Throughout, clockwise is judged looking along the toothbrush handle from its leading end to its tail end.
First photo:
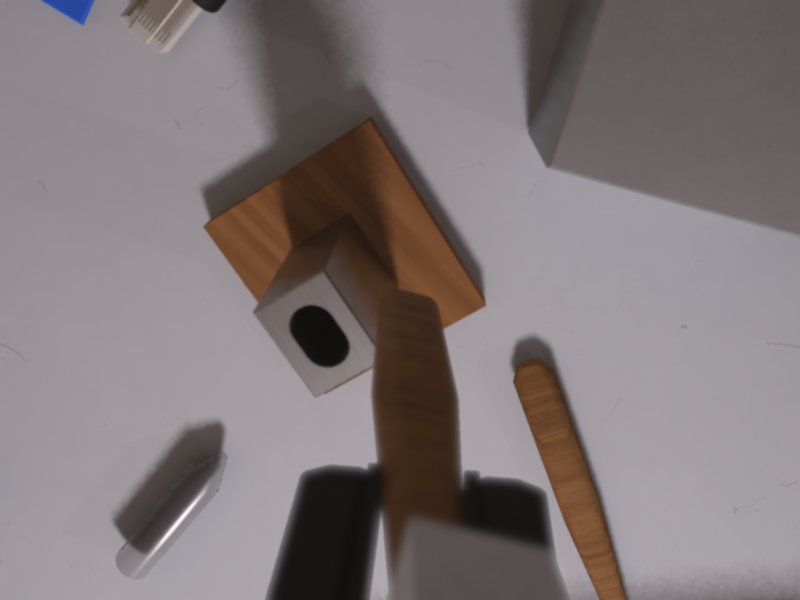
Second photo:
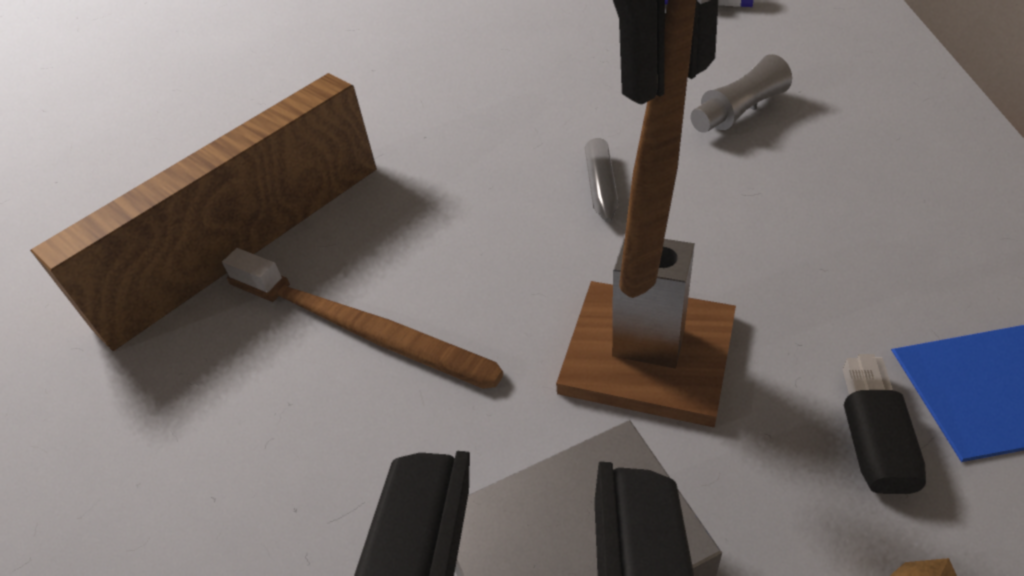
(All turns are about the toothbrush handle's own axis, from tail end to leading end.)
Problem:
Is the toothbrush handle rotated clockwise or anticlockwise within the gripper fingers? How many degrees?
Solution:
anticlockwise, 12 degrees

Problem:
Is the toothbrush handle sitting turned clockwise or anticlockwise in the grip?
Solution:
anticlockwise
